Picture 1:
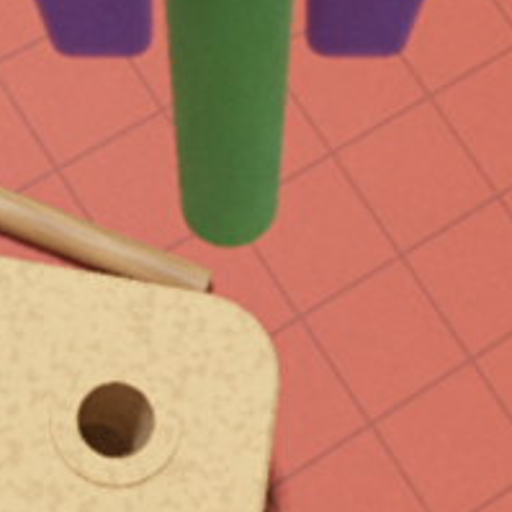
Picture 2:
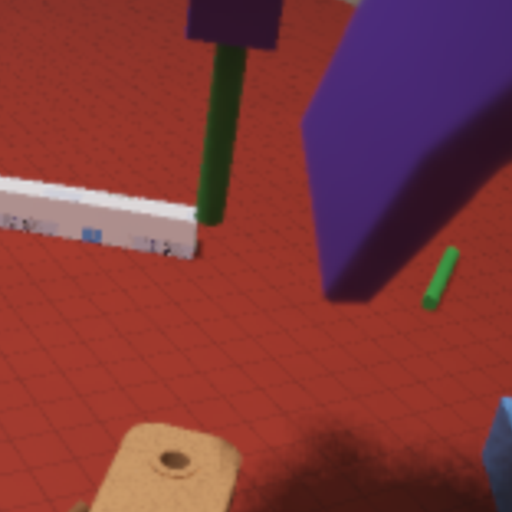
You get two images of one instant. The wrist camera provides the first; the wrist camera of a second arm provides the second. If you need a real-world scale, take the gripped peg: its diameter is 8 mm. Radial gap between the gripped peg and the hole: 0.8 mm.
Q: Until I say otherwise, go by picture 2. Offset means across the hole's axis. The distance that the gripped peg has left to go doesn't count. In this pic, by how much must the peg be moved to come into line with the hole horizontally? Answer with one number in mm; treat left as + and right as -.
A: -0.7 mm
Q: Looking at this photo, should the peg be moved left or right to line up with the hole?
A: It should be moved right.
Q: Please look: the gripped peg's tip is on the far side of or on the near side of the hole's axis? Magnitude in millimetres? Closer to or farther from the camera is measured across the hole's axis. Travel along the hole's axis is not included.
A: 0.8 mm to the near side
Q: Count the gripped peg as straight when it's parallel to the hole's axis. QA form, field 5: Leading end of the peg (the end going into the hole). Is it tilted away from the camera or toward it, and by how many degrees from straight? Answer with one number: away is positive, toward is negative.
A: 10°
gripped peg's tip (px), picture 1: (229, 200)
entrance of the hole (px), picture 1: (115, 420)
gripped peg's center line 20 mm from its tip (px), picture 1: (229, 112)
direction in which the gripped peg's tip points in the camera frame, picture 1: [0.00, 0.30, 0.95]
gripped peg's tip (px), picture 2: (209, 217)
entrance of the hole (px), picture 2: (174, 460)
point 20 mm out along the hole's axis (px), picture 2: (183, 406)
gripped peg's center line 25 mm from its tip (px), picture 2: (220, 137)
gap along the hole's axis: 82.1 mm
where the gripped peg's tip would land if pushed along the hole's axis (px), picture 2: (172, 461)
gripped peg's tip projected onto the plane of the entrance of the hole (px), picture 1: (109, 414)
